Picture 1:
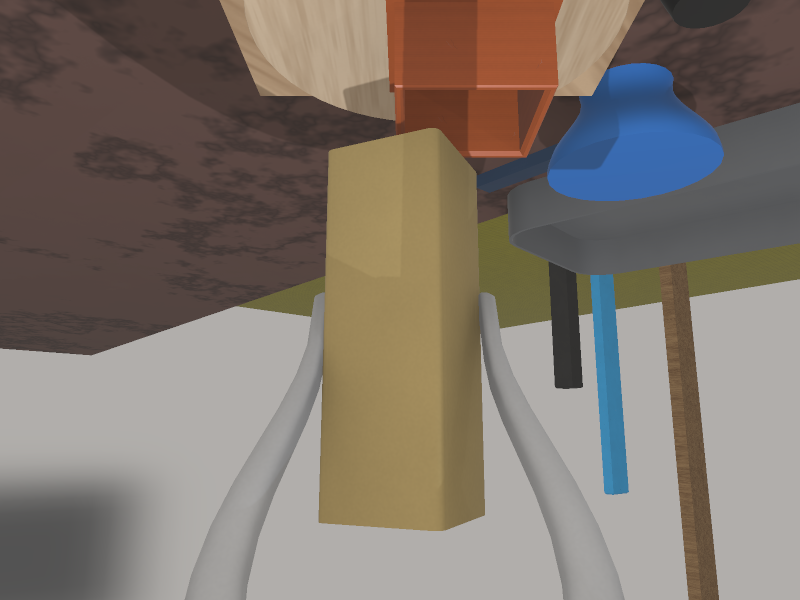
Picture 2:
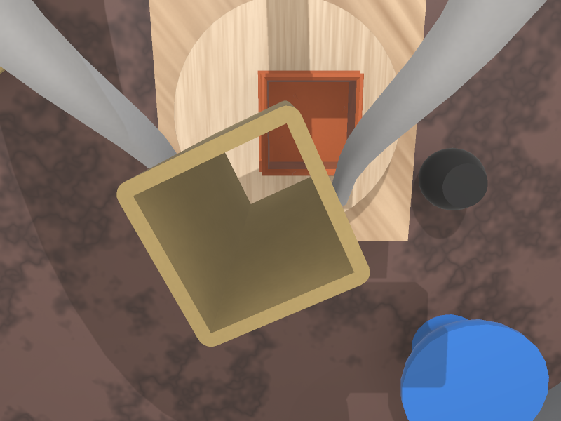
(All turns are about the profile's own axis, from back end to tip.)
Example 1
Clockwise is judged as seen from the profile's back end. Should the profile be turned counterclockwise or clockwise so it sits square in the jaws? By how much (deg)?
clockwise, 25 degrees
